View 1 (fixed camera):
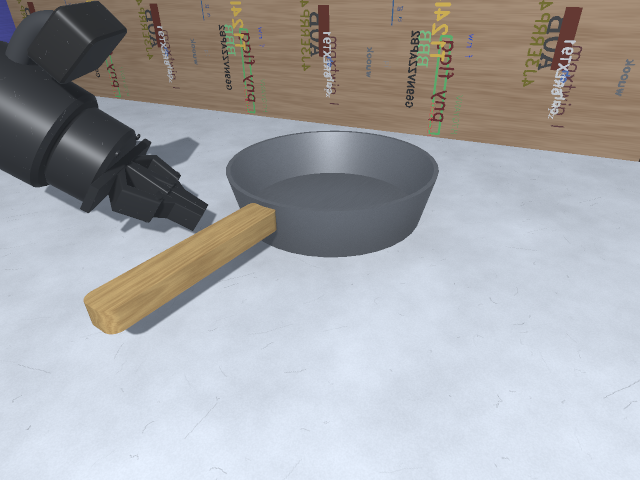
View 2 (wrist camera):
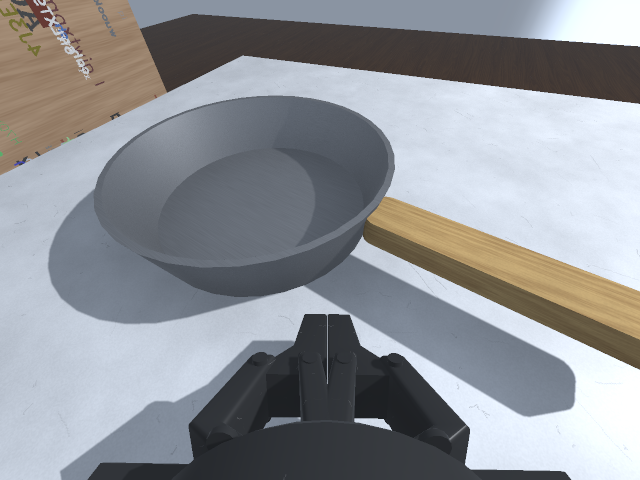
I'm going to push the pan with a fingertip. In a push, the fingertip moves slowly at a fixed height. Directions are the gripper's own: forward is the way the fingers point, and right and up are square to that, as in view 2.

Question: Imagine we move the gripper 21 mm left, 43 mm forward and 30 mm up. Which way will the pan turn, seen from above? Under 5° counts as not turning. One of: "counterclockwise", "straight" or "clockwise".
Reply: straight

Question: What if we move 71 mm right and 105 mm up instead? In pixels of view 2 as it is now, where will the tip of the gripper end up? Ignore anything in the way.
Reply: (547, 40)

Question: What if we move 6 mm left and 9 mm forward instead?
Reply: (313, 319)

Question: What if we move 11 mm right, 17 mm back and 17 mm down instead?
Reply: (356, 397)

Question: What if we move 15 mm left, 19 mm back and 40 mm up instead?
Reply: (279, 253)
